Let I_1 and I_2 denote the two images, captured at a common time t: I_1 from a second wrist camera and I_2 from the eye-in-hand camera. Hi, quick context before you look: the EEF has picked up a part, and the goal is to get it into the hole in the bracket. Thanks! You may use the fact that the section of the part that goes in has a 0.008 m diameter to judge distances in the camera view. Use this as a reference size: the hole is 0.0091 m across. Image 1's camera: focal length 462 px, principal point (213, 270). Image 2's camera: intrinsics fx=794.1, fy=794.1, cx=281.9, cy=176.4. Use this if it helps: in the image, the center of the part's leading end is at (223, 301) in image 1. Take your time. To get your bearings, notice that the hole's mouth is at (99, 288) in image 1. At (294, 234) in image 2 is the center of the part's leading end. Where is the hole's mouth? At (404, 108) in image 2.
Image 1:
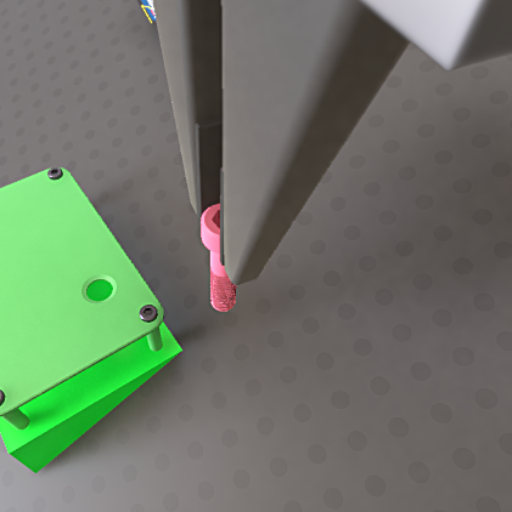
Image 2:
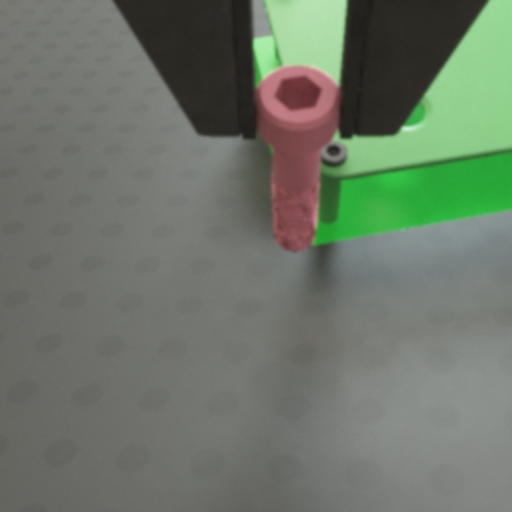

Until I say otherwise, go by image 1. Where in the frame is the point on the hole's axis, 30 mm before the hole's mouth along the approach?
(77, 233)
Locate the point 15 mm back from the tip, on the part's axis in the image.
(223, 275)
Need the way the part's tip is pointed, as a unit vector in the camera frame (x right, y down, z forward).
[0.00, 0.57, 0.82]
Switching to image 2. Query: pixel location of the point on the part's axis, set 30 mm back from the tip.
(297, 135)
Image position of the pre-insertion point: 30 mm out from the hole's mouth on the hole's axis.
(425, 6)
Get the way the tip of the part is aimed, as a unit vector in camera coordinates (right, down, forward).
[0.00, 0.57, 0.82]
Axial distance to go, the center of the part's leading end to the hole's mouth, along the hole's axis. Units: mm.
6.9 mm
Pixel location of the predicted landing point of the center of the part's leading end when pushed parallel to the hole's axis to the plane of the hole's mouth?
(294, 252)
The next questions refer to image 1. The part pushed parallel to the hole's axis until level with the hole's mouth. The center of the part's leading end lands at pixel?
(222, 312)
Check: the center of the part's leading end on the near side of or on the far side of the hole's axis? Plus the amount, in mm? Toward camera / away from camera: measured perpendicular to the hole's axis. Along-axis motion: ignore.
Near side, 18.3 mm
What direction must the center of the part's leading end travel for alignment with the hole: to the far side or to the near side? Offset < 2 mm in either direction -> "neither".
Far side
